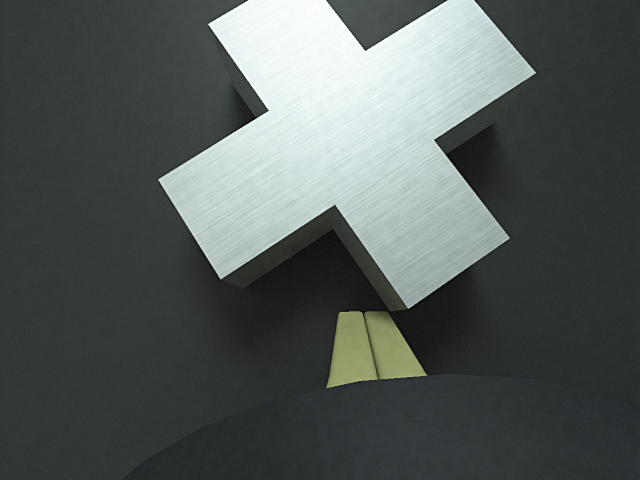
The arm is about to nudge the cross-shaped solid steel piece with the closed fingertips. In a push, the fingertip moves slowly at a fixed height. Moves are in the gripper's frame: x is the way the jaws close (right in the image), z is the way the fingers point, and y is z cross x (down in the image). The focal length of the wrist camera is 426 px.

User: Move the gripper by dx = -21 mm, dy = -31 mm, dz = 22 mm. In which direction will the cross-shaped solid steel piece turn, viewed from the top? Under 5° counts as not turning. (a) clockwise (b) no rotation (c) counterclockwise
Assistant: a

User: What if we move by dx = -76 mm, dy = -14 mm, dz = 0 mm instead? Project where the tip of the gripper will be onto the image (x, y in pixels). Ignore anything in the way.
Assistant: (68, 278)

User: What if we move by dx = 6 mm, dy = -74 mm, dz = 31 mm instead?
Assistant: (380, 20)

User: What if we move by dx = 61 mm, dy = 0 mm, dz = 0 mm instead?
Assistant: (589, 319)
